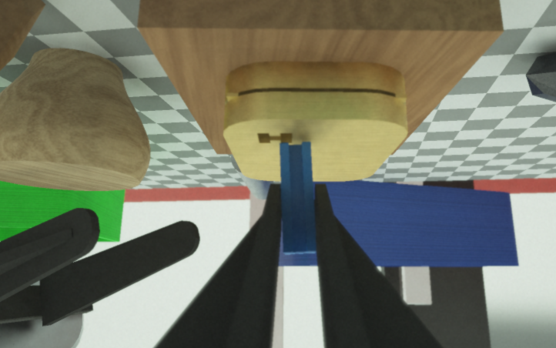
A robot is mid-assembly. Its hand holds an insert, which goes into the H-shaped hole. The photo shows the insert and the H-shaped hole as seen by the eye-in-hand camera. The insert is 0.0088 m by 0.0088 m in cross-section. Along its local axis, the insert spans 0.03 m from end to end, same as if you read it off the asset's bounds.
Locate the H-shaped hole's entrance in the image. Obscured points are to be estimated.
[275, 138]
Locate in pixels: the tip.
[295, 145]
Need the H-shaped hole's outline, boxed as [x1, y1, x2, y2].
[257, 133, 292, 143]
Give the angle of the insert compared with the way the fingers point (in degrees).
61
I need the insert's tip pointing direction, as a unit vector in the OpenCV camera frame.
[-0.04, -0.97, 0.24]
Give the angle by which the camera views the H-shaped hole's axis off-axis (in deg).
73
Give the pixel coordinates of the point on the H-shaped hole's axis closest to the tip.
[275, 142]
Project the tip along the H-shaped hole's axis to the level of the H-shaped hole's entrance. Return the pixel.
[295, 141]
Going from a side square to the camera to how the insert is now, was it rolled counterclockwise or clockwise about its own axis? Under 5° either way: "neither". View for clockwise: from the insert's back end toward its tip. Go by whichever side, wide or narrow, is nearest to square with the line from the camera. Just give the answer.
neither
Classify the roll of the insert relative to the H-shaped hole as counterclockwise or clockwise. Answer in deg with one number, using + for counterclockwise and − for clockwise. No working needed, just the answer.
1
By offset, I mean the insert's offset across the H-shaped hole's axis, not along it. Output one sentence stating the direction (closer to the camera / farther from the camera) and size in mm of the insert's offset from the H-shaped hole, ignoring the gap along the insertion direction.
The insert is 3.3 mm farther from the camera.
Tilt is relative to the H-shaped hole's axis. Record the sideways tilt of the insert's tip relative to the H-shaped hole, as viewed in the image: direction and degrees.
Left, 3°
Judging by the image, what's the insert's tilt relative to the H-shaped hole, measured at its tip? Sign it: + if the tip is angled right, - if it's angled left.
-3°
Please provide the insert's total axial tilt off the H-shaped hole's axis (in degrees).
3
